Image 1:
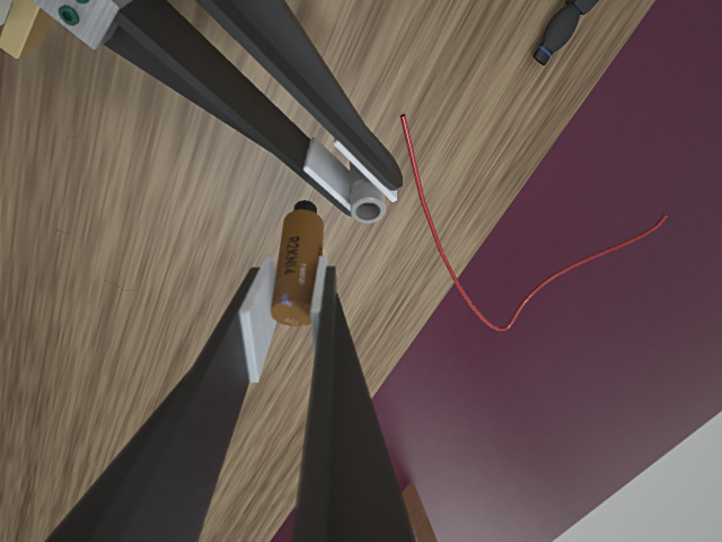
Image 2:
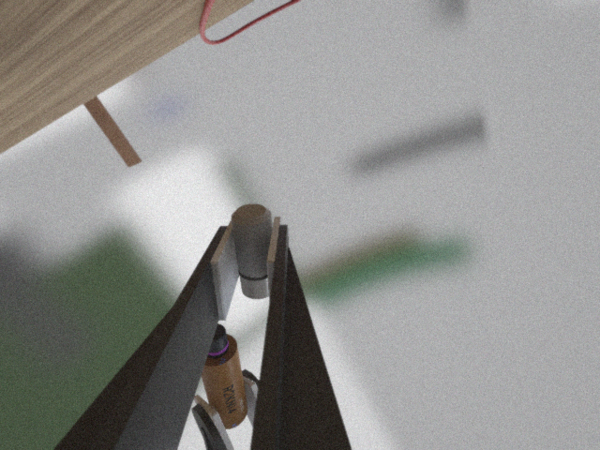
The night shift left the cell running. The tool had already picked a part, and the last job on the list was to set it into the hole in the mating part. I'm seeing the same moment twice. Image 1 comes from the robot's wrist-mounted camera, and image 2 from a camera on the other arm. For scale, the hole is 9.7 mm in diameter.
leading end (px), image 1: (305, 208)
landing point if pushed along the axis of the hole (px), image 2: (212, 326)
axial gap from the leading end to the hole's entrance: 2.6 mm
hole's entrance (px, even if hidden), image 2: (259, 288)
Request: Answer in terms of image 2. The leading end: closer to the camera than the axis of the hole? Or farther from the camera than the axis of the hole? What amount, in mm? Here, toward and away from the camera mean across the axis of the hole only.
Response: closer, 15.0 mm
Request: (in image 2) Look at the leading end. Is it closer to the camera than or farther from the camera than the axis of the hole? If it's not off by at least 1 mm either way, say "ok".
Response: closer
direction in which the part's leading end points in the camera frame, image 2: [-0.02, -0.87, -0.49]
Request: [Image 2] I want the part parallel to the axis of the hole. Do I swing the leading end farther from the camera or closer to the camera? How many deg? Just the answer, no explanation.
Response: closer, 1.3°
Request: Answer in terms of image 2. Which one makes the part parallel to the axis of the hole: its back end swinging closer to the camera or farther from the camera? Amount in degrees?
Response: farther, 1.3°
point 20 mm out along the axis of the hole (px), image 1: (370, 251)
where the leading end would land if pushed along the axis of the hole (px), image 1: (305, 203)
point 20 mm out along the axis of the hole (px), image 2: (263, 324)
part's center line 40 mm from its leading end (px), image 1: (296, 297)
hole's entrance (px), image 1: (368, 211)
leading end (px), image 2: (213, 332)
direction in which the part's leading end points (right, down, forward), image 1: [-0.02, -0.79, 0.61]
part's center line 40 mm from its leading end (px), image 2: (228, 402)
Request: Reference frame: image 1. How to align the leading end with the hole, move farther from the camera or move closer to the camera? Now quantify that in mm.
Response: farther, 3.7 mm
